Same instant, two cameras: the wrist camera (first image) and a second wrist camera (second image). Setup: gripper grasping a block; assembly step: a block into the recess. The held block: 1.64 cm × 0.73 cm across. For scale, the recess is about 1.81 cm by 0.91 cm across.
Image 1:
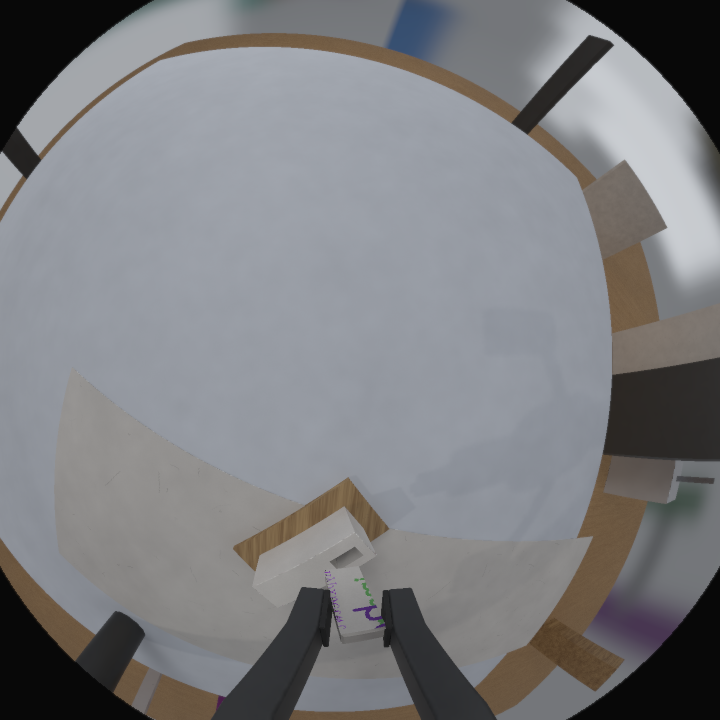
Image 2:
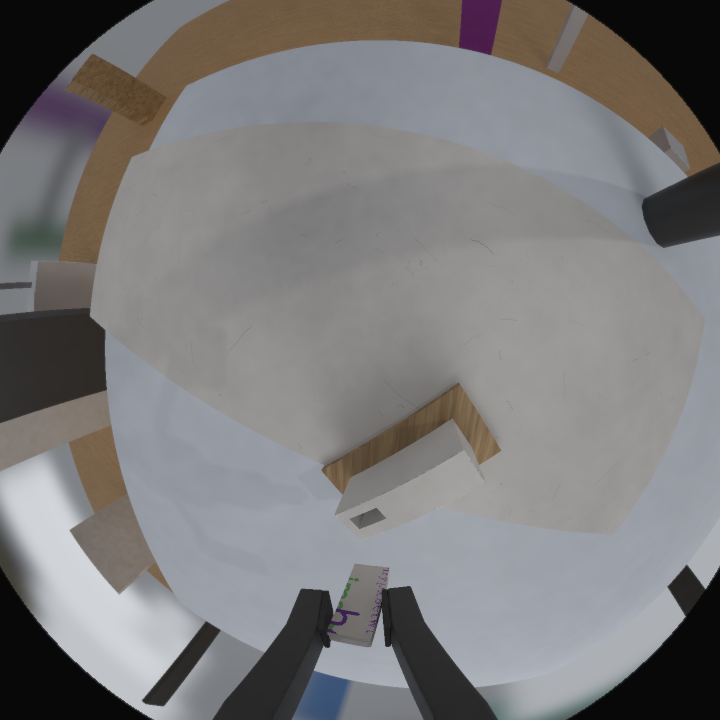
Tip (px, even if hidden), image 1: x=341, y=572
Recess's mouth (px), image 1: x=346, y=558
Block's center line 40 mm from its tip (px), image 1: x=363, y=634
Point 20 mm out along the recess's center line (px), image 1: x=352, y=578
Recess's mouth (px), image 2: x=367, y=518
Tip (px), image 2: x=372, y=568
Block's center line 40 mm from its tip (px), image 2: x=349, y=638
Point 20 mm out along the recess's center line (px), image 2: x=360, y=545
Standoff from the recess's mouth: 26.0 mm
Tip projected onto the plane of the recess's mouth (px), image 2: x=380, y=532
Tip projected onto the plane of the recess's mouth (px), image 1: x=334, y=545

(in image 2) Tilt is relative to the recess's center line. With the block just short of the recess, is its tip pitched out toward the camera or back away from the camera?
Back away from the camera

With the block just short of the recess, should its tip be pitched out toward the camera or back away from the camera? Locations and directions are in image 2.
Out toward the camera

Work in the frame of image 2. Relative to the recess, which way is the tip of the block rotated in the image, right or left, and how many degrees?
Right, 3 degrees

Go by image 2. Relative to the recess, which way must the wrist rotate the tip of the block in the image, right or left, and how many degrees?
Left, 3 degrees

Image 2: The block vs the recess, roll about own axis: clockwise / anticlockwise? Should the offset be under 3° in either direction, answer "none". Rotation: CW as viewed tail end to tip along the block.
Clockwise

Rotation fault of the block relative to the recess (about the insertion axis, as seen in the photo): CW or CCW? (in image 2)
CW

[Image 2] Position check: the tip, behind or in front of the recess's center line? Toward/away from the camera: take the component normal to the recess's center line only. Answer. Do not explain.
Behind

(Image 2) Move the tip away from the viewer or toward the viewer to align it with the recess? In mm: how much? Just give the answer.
Toward, 9.3 mm

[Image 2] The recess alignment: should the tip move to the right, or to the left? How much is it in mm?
Left, 8.4 mm

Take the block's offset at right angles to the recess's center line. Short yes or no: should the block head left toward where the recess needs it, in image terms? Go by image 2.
Yes
